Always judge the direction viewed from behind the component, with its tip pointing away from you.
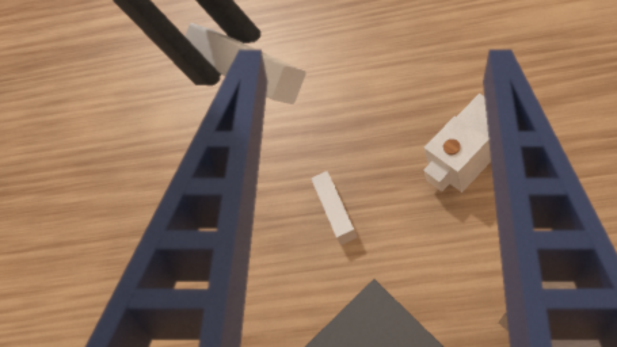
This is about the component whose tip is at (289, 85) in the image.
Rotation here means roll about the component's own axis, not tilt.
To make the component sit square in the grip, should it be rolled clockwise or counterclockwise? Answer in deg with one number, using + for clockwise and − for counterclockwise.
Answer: -31
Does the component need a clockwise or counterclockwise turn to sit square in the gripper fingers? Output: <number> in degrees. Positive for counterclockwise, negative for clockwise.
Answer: 31
